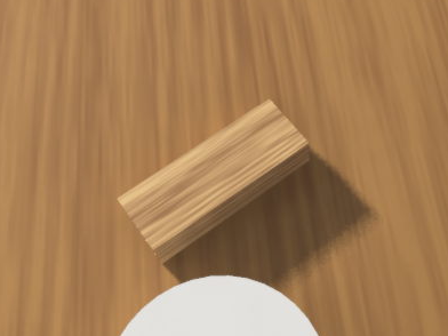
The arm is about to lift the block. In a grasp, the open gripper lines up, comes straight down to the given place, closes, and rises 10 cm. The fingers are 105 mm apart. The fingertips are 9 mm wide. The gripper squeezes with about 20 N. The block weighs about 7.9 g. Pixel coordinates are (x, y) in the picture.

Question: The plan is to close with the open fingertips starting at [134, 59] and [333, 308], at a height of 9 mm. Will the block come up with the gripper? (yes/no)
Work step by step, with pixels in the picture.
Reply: Way in: clear.
The fingers overlap it by 3 mm from their tips.
Width at the pads: 19 mm
Once gripped, the pads press on it head-on.
Weight: about 7.9 g
Center of mass: [217, 178], 2 mm horizontally from the middle of where it's gripped
The pads can hold that.
Answer: yes
